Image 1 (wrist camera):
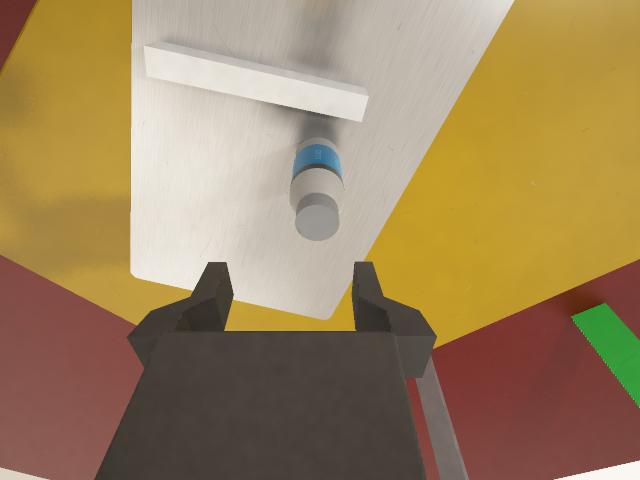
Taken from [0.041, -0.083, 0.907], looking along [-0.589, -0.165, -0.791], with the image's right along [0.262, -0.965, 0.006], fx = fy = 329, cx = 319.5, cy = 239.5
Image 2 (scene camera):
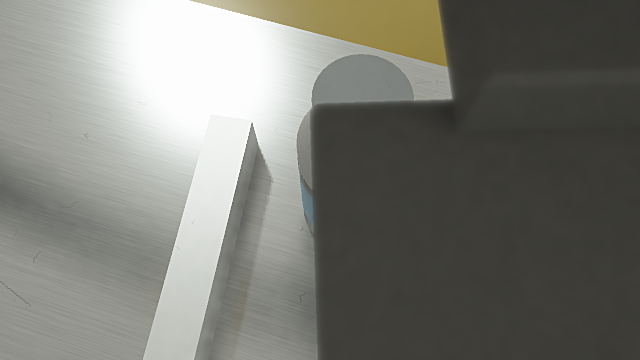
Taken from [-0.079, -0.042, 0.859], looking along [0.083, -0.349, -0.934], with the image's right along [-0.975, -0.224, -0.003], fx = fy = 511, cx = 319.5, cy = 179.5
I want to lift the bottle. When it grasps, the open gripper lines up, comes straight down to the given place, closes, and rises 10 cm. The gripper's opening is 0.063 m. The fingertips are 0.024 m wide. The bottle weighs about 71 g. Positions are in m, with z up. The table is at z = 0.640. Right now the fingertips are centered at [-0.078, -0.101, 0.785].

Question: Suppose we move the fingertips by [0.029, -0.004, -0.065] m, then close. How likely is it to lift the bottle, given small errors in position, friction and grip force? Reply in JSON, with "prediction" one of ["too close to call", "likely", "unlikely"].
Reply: {"prediction": "unlikely"}

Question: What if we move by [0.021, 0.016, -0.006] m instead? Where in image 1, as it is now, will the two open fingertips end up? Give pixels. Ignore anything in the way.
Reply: [203, 234] and [333, 234]

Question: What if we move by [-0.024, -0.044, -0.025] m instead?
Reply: [303, 290] and [402, 290]

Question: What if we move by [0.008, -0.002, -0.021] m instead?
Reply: [242, 242] and [357, 242]

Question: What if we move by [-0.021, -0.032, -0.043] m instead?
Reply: [288, 264] and [382, 264]
